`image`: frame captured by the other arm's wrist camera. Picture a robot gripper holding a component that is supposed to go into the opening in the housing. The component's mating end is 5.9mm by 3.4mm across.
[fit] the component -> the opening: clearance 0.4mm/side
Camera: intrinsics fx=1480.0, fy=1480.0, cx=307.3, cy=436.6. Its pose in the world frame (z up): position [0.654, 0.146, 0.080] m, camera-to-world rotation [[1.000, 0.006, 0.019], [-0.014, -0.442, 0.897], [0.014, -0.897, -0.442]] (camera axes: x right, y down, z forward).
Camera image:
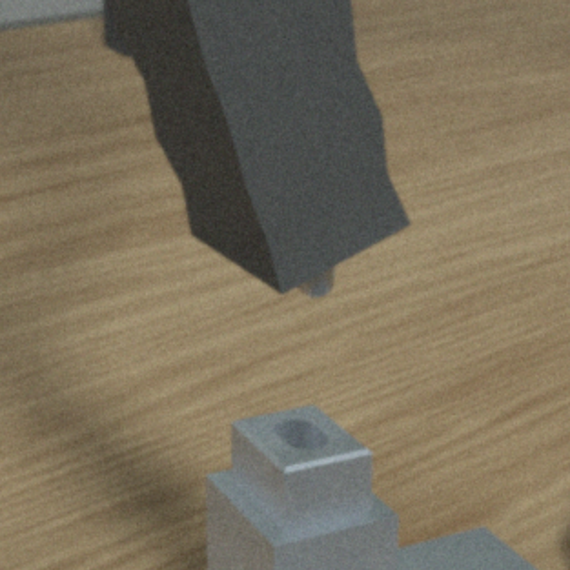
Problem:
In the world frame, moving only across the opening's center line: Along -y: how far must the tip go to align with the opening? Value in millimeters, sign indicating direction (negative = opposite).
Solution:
-8.9

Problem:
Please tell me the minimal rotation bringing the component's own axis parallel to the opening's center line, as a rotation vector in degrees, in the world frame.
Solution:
[-8, 17, 0]

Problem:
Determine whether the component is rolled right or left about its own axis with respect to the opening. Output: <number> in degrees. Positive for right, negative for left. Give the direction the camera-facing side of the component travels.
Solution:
2

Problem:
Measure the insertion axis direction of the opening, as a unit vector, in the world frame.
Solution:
[0.00, 0.00, -1.00]

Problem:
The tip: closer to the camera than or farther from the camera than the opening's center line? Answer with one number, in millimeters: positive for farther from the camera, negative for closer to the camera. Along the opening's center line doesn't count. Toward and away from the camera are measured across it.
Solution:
-8.9

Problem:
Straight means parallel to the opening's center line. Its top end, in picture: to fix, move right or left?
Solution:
right

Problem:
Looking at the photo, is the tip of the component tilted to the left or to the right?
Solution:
To the right.

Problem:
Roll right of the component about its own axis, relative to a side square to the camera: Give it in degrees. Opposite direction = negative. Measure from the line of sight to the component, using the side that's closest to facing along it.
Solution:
22

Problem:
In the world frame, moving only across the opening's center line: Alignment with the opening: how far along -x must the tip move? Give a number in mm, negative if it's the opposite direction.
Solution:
0.9

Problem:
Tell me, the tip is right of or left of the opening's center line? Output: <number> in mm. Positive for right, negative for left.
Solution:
1.1

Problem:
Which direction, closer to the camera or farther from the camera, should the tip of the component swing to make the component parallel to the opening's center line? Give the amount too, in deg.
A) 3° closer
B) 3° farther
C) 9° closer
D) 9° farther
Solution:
C

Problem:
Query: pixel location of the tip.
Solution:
x=315, y=287

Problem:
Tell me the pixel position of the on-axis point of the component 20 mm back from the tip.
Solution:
x=246, y=72

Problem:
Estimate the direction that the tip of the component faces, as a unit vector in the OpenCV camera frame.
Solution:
[0.27, 0.79, 0.55]

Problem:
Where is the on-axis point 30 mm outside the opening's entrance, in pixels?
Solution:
x=304, y=127

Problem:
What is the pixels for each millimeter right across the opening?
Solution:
10.3

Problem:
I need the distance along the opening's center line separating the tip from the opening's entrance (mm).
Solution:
18.5 mm

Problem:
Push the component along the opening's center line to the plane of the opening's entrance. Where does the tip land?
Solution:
x=311, y=477
